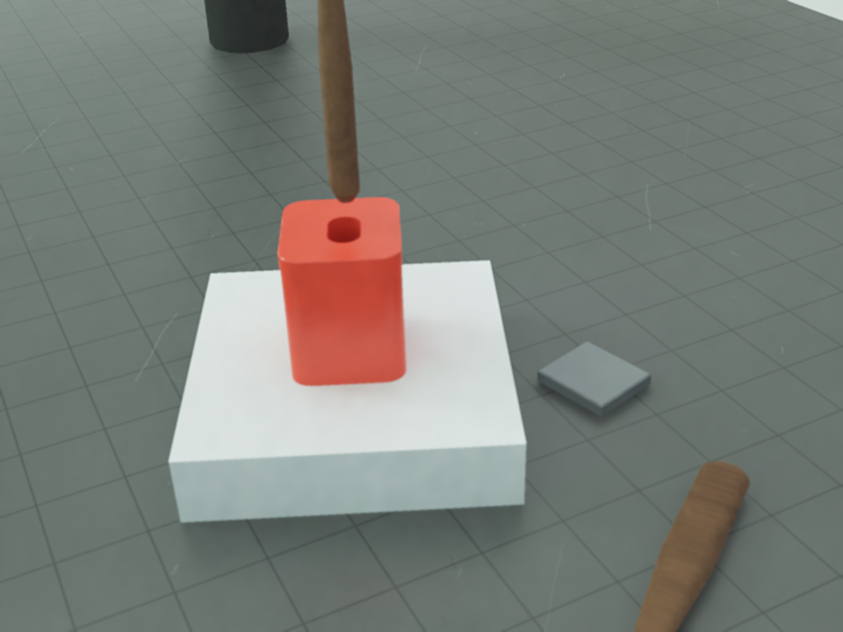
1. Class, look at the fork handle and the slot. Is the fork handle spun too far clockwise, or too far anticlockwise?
anticlockwise
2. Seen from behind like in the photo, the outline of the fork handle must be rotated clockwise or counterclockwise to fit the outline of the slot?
clockwise
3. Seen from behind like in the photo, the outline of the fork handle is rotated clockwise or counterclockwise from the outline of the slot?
counterclockwise
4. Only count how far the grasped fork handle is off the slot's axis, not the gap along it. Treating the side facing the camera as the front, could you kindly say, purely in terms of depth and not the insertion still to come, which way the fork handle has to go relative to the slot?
Toward the front
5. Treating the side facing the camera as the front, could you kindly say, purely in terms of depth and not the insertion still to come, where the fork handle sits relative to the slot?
Behind it
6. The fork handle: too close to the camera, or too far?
Too far
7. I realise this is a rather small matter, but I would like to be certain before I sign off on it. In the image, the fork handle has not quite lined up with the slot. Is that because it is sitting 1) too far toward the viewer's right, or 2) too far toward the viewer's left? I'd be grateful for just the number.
1
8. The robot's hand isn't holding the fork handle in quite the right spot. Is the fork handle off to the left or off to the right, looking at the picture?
It's off to the right.
